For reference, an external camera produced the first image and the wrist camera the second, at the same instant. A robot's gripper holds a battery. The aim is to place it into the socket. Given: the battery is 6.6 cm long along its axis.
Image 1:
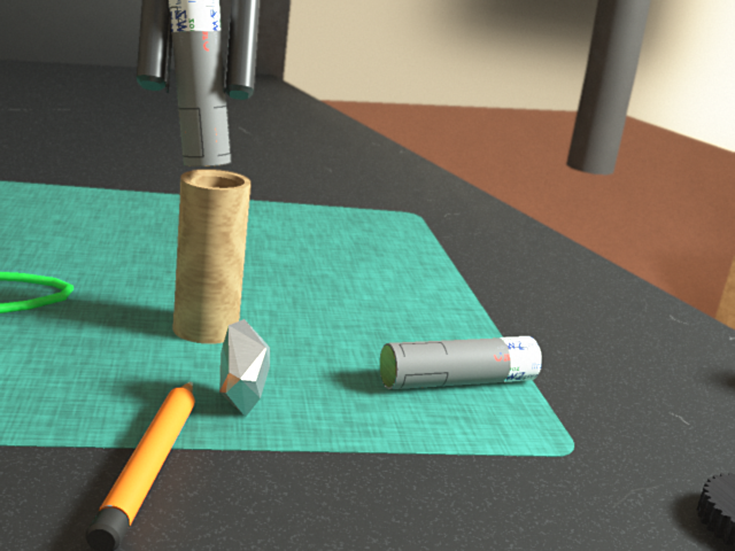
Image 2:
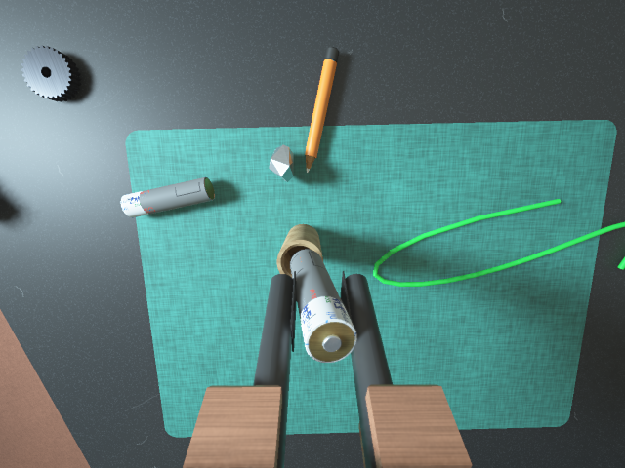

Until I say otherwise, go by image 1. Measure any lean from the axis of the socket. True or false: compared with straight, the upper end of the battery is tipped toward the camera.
False
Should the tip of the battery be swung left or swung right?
It should be swung left.
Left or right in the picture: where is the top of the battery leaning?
Left
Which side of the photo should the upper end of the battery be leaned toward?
The right.
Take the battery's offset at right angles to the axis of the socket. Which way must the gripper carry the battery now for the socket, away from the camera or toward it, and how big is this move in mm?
Away from the camera, 0.9 mm.
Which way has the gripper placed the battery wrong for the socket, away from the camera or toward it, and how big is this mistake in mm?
Toward the camera, 0.9 mm.
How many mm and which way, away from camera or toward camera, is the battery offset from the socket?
0.9 mm toward the camera.
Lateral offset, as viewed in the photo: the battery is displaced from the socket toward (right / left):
Left
